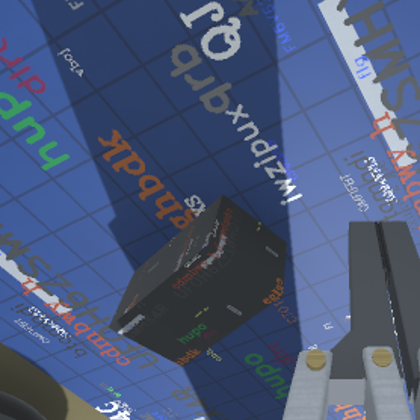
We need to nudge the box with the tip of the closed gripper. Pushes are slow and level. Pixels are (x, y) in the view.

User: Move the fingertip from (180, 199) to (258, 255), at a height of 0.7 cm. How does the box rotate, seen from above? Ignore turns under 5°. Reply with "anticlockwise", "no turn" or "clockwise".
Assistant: clockwise
